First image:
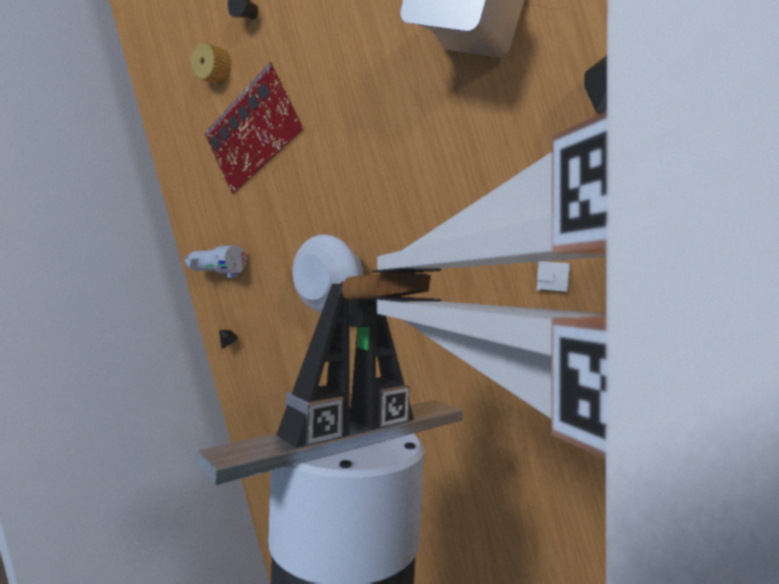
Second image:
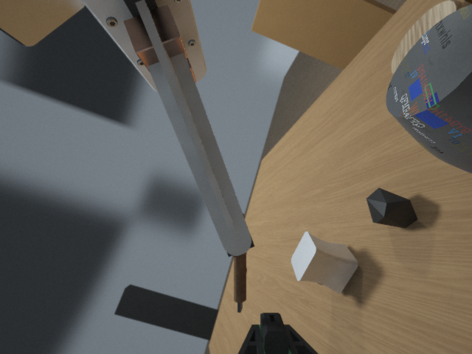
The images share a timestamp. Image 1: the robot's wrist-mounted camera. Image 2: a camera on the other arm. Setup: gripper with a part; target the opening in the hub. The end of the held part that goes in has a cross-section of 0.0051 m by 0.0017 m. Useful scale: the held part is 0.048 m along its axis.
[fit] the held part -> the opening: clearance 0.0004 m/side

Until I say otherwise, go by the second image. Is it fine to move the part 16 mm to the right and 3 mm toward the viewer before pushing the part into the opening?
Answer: No. Tilt the part's rear end 2.7° toward the viewer, pivoting on its tip. Turn it 12.8° anticlockwise, as seen from its rear end. Then make that move, and slide it straight in.
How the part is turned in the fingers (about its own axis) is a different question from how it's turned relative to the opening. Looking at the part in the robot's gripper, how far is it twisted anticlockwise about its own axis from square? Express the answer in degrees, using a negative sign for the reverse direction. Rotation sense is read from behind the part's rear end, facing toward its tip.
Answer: -12.8
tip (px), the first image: (341, 288)
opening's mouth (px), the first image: (369, 298)
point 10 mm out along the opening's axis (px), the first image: (385, 299)
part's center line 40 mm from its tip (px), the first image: (409, 283)
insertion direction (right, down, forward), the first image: [-0.64, 0.00, 0.77]
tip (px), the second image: (240, 310)
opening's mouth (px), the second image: (272, 318)
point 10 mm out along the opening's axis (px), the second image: (272, 296)
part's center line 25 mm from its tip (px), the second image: (240, 259)
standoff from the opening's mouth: 1 mm
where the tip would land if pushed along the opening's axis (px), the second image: (240, 313)
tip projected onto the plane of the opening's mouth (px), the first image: (339, 288)
